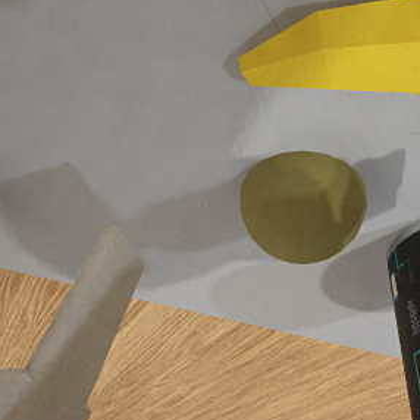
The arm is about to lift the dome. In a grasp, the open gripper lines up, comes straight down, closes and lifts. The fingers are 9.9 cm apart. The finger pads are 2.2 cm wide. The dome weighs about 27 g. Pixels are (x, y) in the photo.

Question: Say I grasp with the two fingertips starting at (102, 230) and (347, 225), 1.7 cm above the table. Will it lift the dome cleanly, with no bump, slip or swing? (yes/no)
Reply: no
